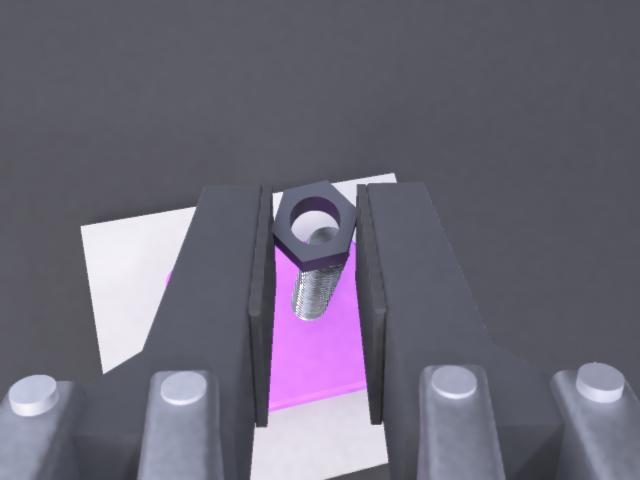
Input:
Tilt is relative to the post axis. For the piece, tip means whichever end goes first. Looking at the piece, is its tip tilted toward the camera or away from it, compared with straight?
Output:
away
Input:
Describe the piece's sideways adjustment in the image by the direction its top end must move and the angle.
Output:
Right, 5°
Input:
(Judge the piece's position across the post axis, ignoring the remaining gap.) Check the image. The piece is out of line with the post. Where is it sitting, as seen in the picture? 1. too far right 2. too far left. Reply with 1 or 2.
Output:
2
